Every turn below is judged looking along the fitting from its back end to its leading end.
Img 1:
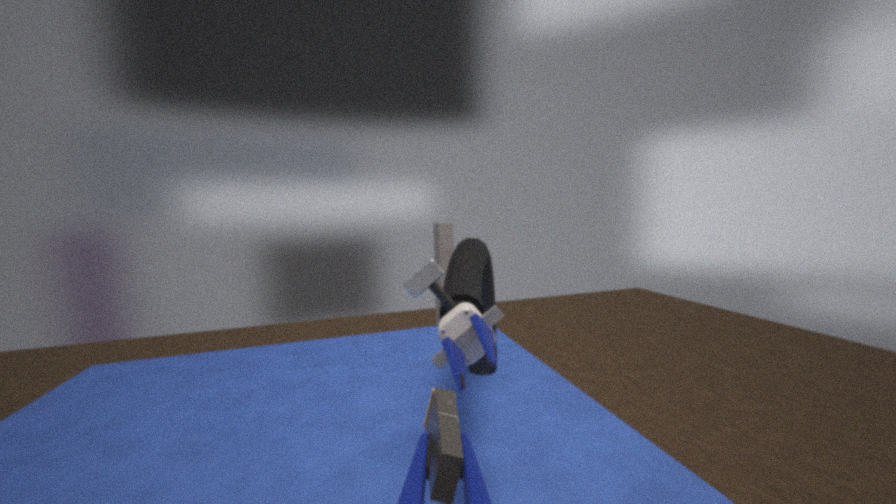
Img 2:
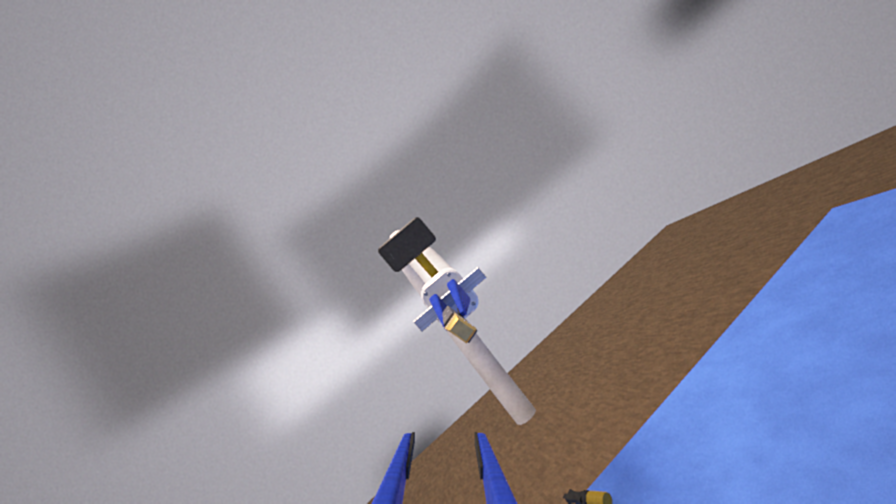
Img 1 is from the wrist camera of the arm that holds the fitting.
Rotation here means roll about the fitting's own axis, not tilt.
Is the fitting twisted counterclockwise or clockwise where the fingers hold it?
clockwise
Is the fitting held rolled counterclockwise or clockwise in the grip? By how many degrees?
clockwise, 14.7°
